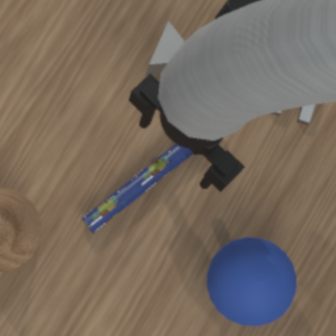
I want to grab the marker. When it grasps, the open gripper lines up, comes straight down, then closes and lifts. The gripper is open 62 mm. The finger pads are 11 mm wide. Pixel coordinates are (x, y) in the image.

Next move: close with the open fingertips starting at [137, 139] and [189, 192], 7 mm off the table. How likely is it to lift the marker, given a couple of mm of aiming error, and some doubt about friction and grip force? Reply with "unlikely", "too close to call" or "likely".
likely
